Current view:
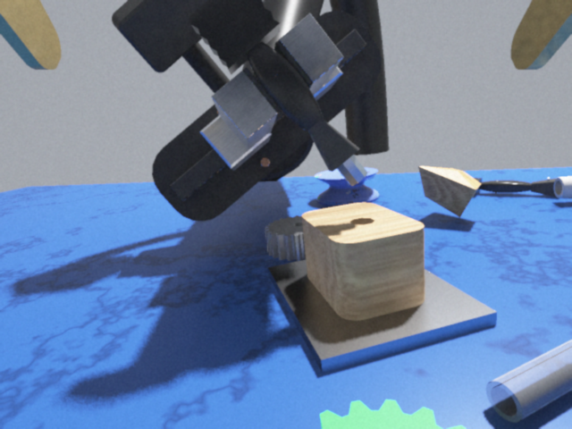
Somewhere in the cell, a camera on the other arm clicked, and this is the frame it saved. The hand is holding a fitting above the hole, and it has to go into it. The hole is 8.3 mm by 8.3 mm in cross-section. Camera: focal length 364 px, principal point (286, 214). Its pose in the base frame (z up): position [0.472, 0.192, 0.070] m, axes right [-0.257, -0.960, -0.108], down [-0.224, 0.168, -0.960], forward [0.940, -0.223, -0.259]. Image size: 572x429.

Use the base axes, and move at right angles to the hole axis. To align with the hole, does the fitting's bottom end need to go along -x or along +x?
-x

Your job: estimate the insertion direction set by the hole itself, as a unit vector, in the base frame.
[0.00, 0.00, -1.00]

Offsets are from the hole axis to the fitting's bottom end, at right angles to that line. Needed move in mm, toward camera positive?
2 mm

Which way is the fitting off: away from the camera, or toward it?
away

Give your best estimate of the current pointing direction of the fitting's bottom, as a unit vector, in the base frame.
[-0.22, -0.52, -0.83]

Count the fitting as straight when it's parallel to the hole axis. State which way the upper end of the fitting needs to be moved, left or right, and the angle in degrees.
Right, 34 degrees

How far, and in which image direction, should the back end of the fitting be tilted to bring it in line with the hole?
34° to the right

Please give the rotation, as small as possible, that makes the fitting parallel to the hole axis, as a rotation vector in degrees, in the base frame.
[32, -13, 0]
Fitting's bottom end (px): (359, 179)
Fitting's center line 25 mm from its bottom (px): (314, 123)
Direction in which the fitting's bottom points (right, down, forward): [0.64, 0.76, 0.12]

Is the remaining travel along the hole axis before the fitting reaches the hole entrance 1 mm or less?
No
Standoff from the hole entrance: 15 mm
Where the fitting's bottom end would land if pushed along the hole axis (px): (361, 219)
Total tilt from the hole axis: 34°
